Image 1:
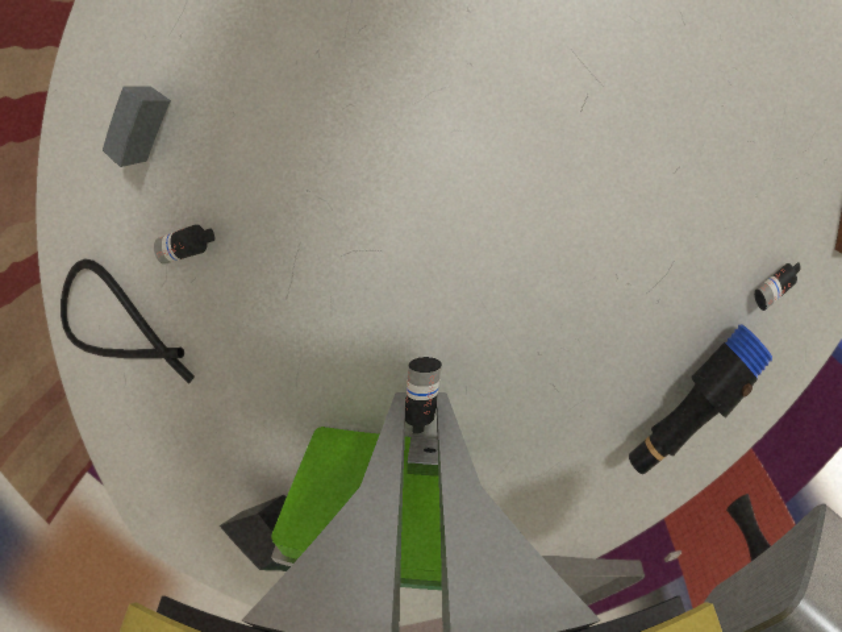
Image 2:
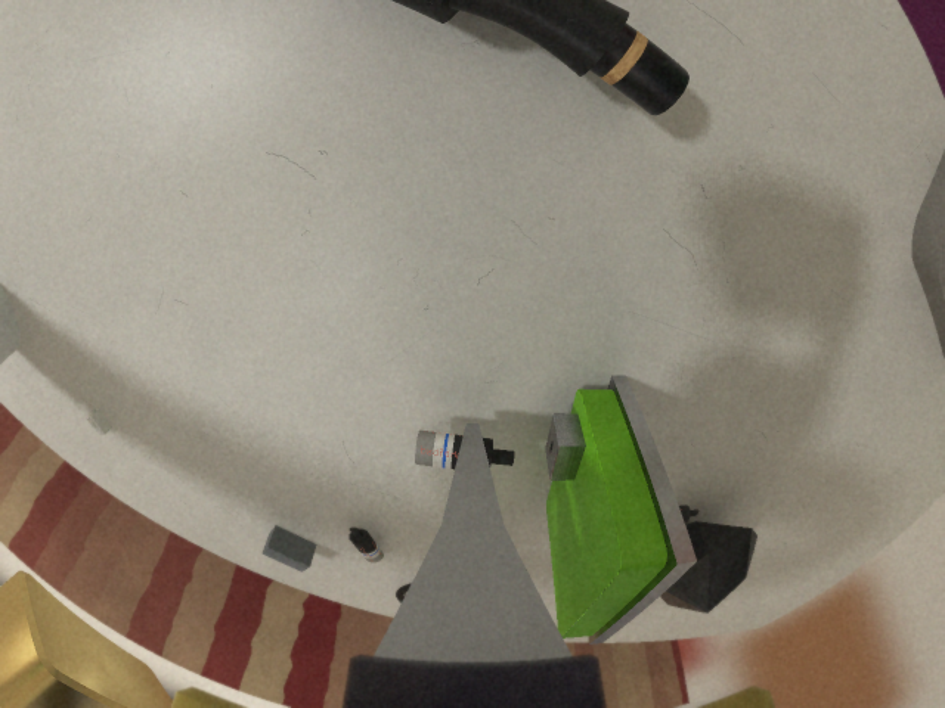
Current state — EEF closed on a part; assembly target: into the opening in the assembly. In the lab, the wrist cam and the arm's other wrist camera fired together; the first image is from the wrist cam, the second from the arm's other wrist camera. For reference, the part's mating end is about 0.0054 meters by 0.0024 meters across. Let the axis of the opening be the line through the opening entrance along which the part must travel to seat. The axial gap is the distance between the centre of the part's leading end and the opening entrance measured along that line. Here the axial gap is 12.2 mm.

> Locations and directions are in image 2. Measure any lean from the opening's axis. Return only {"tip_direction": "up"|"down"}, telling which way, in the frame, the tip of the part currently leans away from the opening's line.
{"tip_direction": "down"}
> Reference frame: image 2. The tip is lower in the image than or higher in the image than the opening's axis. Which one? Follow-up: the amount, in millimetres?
Lower, 4 mm
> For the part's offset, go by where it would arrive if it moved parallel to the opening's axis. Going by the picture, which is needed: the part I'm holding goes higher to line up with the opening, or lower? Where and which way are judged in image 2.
higher
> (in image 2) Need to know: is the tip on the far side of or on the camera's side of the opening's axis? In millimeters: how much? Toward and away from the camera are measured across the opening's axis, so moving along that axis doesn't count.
Far side, 3 mm
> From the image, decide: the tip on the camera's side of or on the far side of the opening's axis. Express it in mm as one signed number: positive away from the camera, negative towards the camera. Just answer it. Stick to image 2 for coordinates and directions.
3
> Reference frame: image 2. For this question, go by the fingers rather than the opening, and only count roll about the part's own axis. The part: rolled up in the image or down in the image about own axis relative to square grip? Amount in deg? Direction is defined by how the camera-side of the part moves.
Hard to tell from this view: somewhere between 50° up and 22° up. I'd look again from closer, or from another side.
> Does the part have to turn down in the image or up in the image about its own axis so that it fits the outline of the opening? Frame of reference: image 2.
Down
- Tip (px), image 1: [418, 431]
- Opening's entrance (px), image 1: [429, 450]
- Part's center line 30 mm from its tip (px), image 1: [424, 370]
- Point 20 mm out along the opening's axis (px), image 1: [432, 418]
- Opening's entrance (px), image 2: [551, 447]
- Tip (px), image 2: [513, 458]
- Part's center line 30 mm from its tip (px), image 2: [425, 448]
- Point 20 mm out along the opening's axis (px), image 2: [491, 446]
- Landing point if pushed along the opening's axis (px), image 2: [549, 458]
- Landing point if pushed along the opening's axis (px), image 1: [417, 450]
